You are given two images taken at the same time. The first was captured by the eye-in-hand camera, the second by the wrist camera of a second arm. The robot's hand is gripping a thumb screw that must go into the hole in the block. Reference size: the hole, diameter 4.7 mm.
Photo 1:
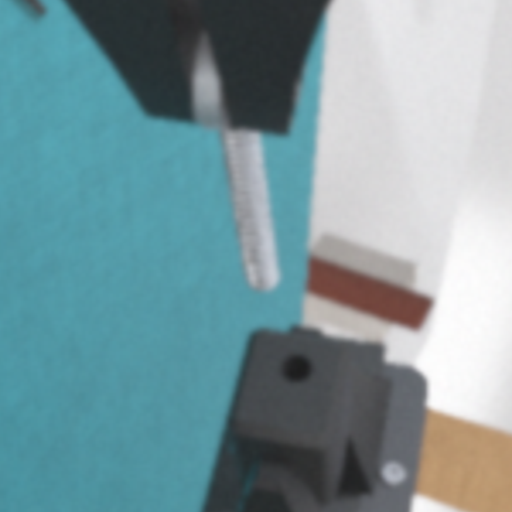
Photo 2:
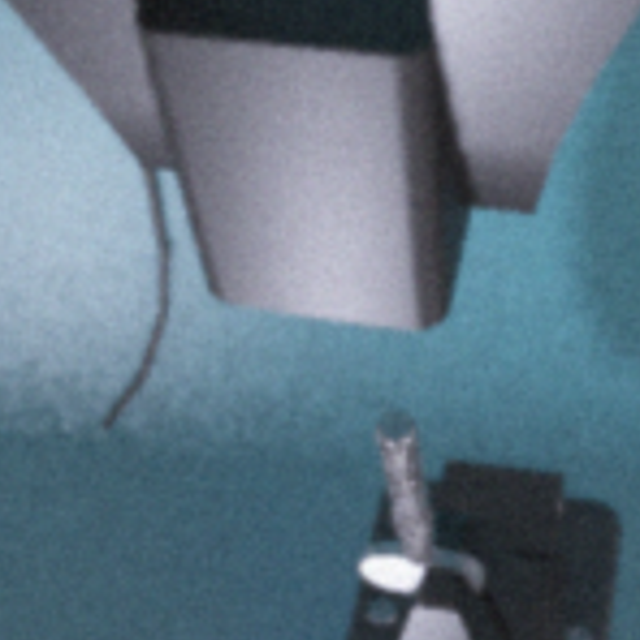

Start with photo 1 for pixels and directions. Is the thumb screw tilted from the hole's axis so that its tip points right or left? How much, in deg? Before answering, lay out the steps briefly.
Tip at (262, 278)
20 mm back along its center line: (245, 172)
If it were straight, that would be at (250, 172)
The difference has a component of 5.4 px left
At about 9.74 px/mm, that's 5.4 / 9.74 = 0.6 mm
Its rear end leans asin(0.6 / 20) = 2° that way, so its tip points right
Answer: 2 degrees right
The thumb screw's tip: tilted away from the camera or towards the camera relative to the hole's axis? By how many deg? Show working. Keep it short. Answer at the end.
If it were straight, the thumb screw would be seen about 33° from end-on
It's seen about 33° from end-on
Its rear end leans 33 - 33 = 0°
Answer: 0 degrees
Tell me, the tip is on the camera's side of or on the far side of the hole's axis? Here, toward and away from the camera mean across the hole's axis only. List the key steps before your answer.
Photo 1: tip at (262, 278), hole at (296, 368)
Photo 2: tip at (396, 425), hole at (315, 248)
Let g be the gap along the axis, d the offset away from photo 1's camera, and s the offset to the right in photo 1
s ≈ -3.4 mm
In photo 1 it looks 11.0 mm out along the axis: 0.46 g + 0.89 d + 0.02 s = 11.0
In photo 2 it looks 18.3 mm out along the axis: 0.64 g - 0.48 d + 0.59 s = 18.3
Solving: g = 29.6 mm, d = -2.9 mm
Answer: camera's side
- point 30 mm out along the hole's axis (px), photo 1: (288, 253)
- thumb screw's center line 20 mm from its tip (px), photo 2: (412, 513)
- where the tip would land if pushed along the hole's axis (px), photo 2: (369, 231)
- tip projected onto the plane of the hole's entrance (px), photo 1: (275, 387)
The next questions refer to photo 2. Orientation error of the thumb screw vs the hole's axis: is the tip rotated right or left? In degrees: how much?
1 degree left
